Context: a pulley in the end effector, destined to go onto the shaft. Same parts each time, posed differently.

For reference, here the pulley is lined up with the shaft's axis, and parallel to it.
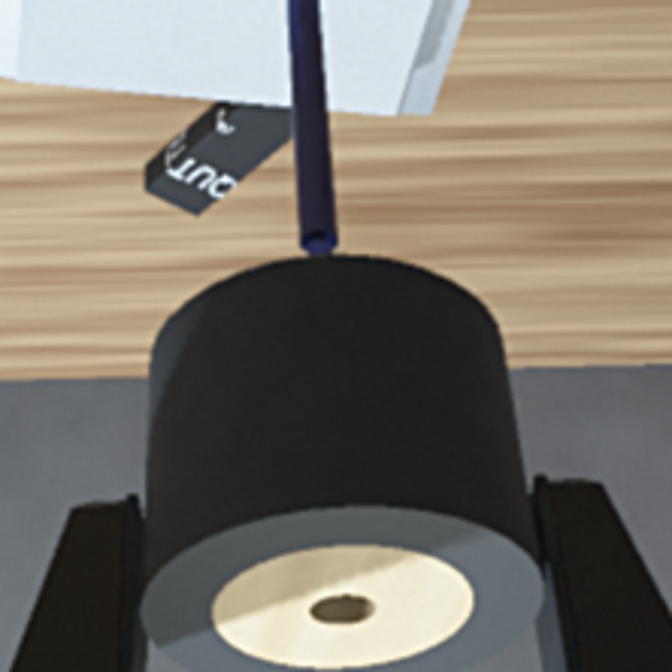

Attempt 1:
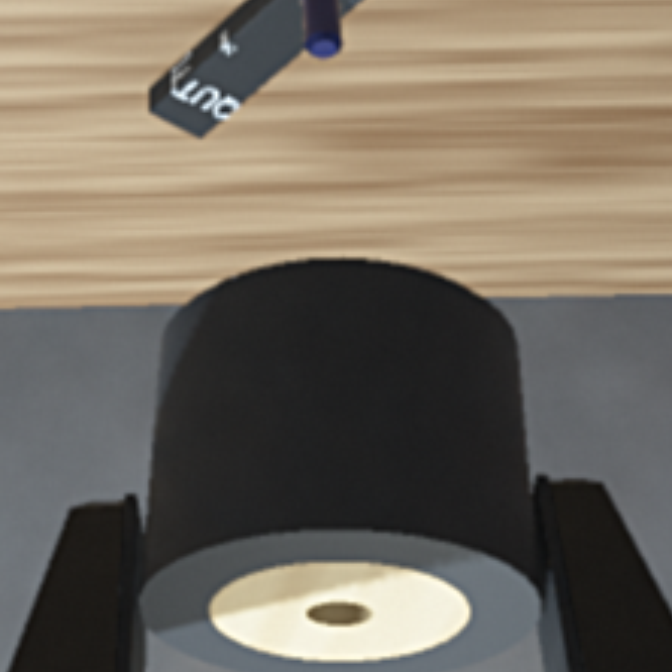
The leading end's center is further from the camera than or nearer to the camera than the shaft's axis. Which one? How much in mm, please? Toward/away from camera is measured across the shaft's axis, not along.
5.8 mm further
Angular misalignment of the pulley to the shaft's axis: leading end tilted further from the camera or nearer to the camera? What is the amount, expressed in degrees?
4.3° nearer

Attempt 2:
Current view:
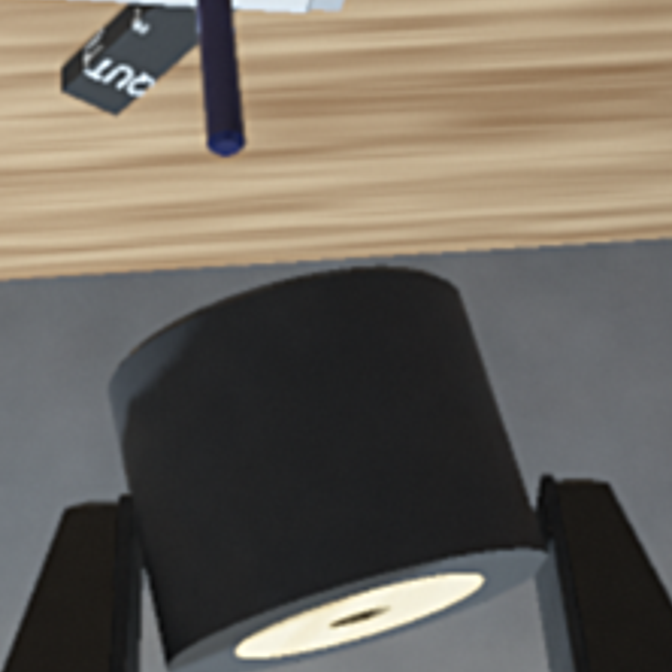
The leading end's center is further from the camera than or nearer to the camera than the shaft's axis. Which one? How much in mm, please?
0.3 mm further
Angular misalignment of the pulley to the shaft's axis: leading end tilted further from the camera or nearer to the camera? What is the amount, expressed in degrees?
12.4° nearer

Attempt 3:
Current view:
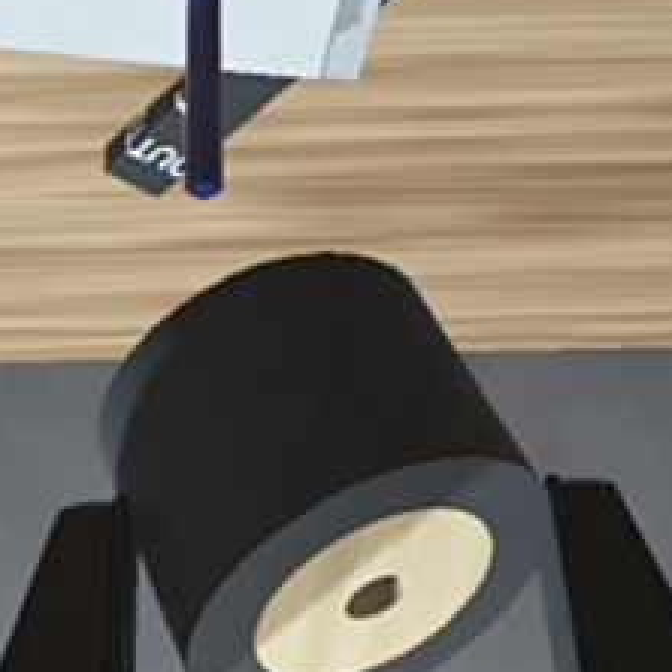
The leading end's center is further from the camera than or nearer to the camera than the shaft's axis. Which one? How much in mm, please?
4.5 mm further
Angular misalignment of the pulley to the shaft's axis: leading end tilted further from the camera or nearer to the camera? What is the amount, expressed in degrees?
6.0° further

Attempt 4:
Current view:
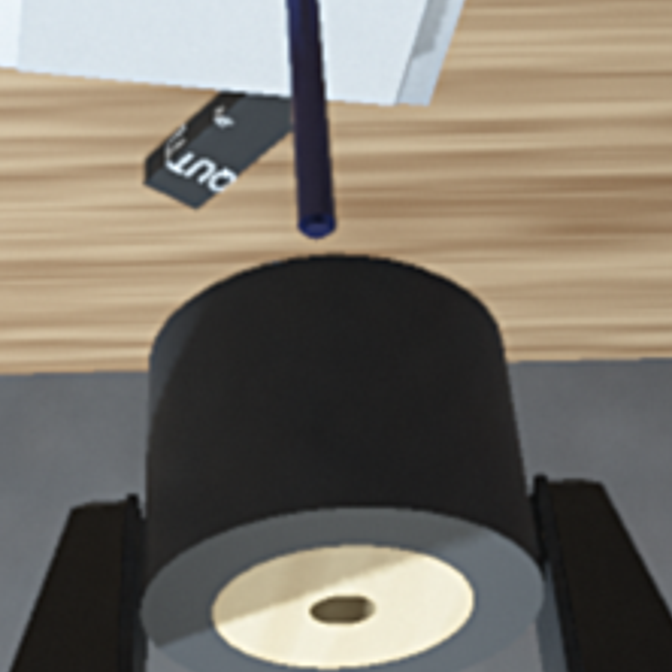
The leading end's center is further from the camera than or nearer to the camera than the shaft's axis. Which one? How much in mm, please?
0.1 mm nearer
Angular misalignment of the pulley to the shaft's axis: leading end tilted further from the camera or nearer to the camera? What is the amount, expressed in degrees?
0.1° nearer

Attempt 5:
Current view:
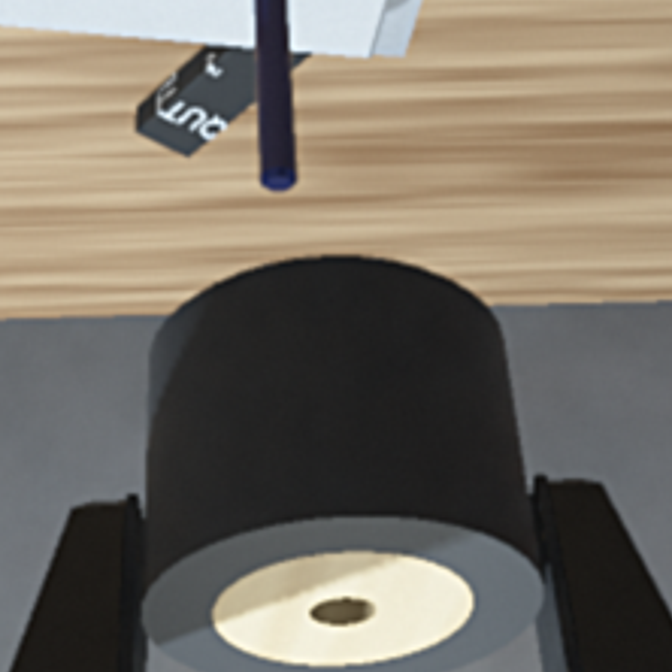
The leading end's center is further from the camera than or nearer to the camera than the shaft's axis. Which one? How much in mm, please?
1.0 mm nearer
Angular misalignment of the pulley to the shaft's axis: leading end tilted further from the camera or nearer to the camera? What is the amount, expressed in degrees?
0.0°

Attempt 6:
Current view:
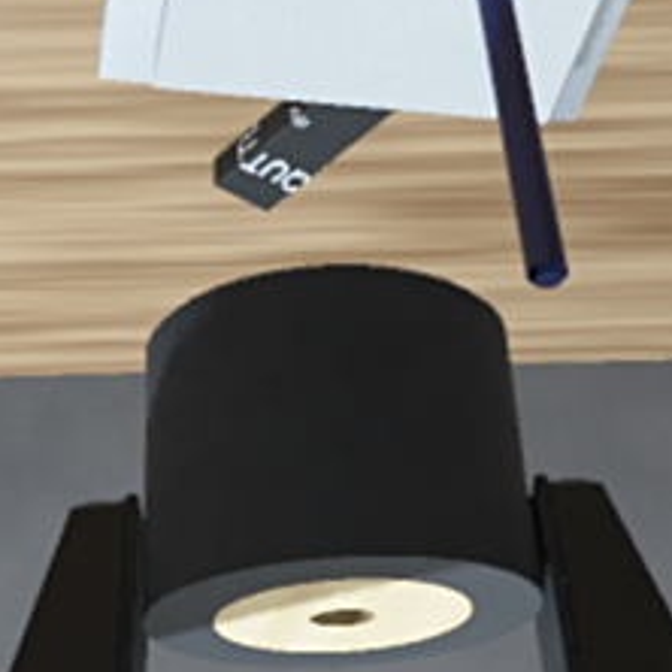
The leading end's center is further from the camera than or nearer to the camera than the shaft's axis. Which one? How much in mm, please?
0.0 mm
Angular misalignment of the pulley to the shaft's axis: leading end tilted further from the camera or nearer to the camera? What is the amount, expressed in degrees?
9.9° nearer

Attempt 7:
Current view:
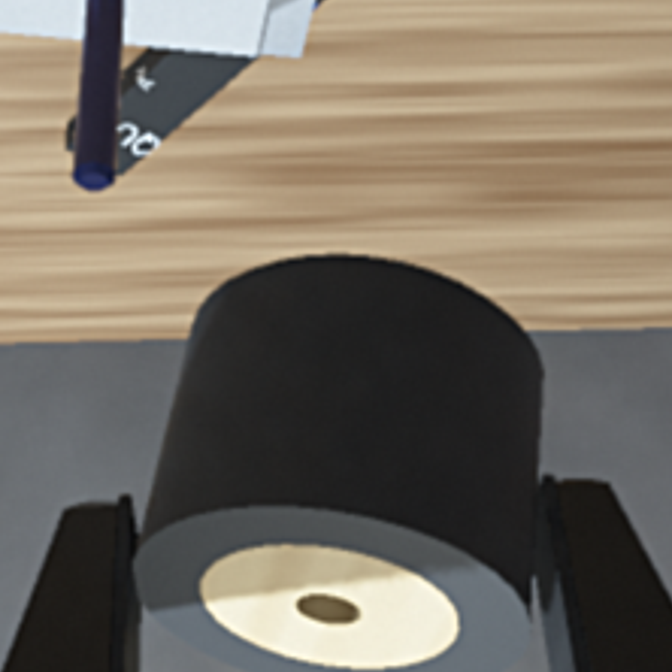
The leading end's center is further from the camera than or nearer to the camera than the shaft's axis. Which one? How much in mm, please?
12.4 mm further
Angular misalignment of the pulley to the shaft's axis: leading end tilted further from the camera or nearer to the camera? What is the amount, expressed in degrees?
0.3° nearer
